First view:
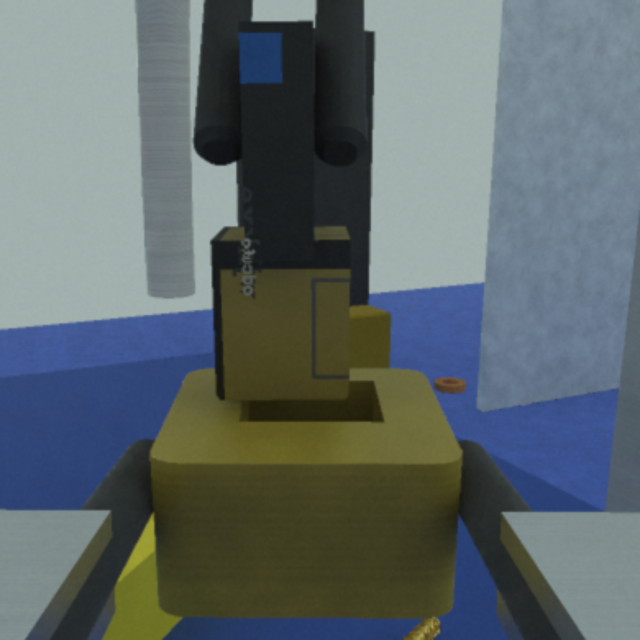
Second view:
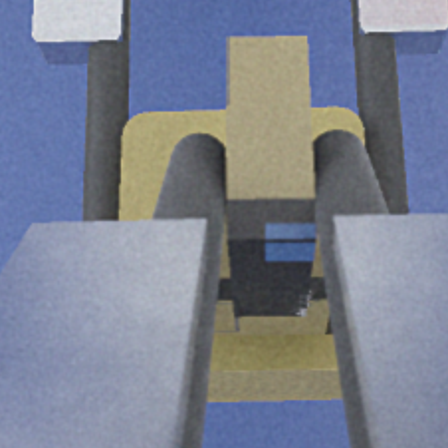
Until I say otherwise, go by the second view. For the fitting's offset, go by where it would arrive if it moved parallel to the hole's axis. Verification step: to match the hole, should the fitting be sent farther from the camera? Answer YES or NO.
YES
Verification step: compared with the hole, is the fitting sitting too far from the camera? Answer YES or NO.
NO
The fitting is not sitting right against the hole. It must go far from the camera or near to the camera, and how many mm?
Far from the camera, by 4.4 mm.
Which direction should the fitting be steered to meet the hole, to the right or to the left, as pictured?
It should be steered to the left.
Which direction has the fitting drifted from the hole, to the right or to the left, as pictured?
It has drifted to the right.
